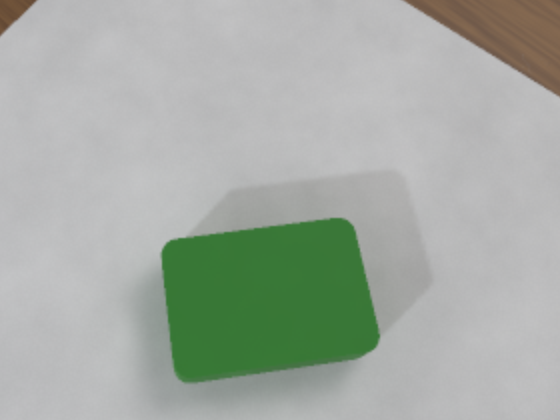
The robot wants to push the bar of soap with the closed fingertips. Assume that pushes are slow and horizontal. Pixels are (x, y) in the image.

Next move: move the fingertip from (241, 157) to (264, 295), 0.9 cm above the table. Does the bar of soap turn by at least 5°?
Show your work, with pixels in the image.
In the image, it goes mostly down.
The center of mass is at (265, 299).
The push's line passes through the center of mass.
Pushing down, through the center of mass, slides it with almost no turn.
Answer: No.
